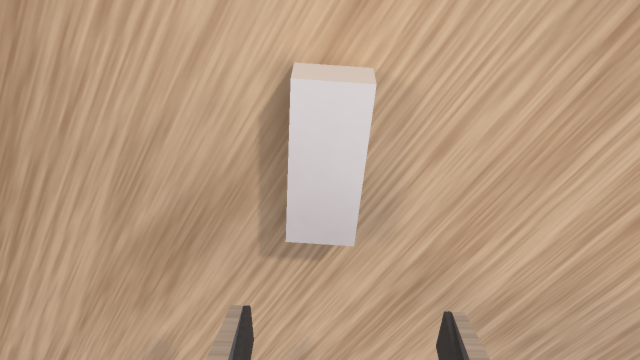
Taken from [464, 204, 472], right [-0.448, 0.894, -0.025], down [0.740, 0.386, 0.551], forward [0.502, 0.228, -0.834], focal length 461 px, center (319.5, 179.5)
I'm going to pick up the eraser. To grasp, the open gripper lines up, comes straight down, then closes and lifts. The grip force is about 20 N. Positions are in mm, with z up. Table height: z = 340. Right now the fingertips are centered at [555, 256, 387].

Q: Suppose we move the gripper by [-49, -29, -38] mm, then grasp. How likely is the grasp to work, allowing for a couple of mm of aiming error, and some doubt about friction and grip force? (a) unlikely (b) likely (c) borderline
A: b

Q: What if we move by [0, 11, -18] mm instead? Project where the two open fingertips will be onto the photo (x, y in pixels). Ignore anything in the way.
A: [292, 286] and [456, 291]
